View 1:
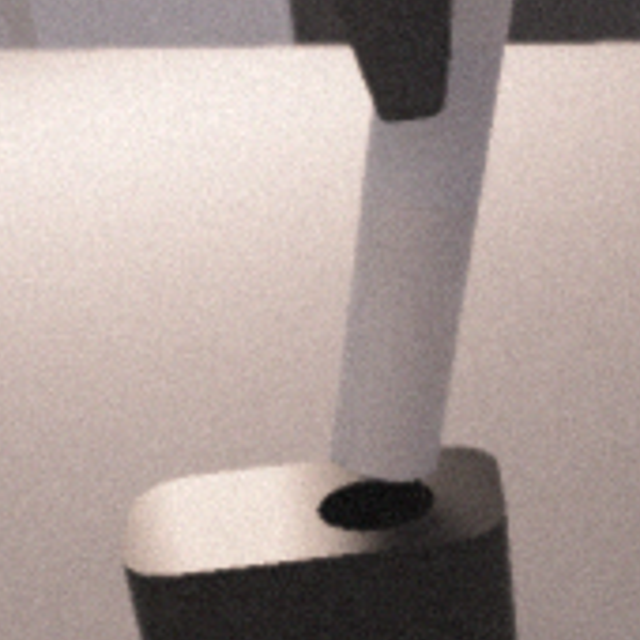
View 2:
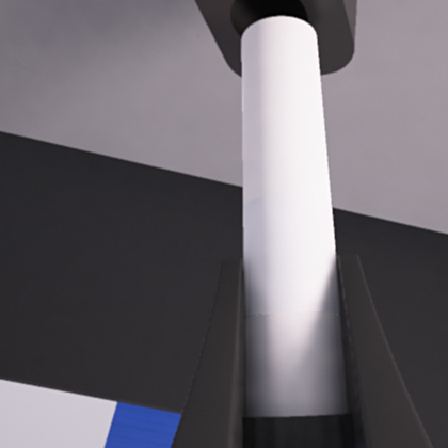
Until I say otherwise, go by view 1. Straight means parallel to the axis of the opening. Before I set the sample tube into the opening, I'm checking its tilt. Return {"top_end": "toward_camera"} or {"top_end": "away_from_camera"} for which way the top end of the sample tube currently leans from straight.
{"top_end": "away_from_camera"}

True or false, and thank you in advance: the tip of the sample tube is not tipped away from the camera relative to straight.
True

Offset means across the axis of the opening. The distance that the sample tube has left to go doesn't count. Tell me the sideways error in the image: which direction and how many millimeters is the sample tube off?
Right, 2 mm

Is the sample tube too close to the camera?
No.

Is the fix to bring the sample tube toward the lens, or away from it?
Toward the lens, 4 mm.

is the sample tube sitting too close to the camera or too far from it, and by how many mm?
too far from the camera, 4 mm

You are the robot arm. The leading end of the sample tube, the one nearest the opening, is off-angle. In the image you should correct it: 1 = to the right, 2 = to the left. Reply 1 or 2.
1
